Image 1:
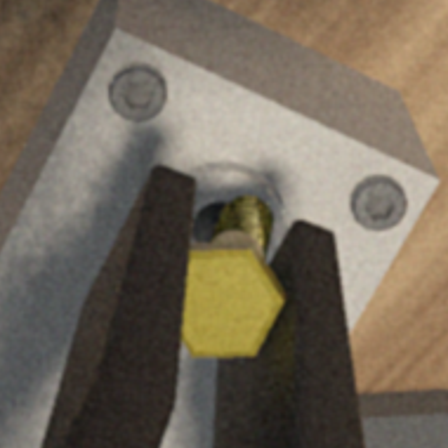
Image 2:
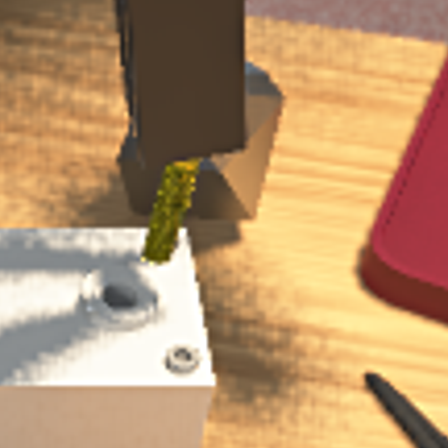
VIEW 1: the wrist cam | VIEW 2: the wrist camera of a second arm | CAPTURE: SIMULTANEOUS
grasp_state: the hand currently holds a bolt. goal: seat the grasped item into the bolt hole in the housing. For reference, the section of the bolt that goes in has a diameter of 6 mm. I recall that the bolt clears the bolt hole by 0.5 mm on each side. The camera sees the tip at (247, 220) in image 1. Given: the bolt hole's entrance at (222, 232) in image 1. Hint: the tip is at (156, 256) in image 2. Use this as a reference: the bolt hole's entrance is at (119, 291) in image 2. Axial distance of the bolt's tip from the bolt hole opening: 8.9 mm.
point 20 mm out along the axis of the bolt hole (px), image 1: (230, 313)
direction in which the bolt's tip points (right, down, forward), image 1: [0.04, -0.08, 1.00]
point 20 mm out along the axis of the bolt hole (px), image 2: (130, 213)
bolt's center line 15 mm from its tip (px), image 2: (176, 186)
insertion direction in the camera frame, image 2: [-0.05, 0.65, 0.76]
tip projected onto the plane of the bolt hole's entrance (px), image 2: (150, 290)
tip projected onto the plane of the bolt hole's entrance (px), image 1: (242, 188)

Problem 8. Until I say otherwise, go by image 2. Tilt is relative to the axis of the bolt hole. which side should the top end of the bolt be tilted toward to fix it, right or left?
left

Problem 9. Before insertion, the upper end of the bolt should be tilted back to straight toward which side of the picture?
Left

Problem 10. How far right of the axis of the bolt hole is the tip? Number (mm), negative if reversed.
5.9

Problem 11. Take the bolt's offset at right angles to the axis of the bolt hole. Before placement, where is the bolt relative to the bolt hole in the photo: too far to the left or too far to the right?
It's too far to the right.

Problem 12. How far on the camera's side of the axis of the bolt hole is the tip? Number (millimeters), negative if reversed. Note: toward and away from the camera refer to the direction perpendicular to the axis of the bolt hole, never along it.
-1.6

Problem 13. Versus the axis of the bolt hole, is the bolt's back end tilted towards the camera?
no
